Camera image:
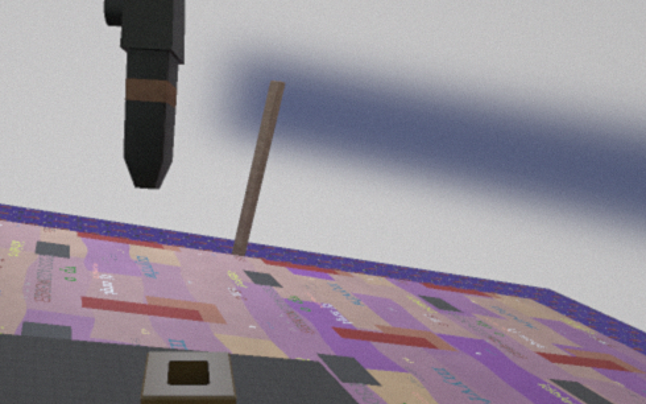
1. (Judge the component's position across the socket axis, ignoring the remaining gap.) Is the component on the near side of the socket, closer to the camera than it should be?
No
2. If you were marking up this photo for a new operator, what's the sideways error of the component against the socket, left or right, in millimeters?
Left, 6.3 mm
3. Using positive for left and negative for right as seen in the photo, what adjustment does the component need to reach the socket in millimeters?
-6.3 mm
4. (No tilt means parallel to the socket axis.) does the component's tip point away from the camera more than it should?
no
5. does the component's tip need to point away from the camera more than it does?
yes
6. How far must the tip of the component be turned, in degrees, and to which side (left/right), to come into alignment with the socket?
4 degrees, right
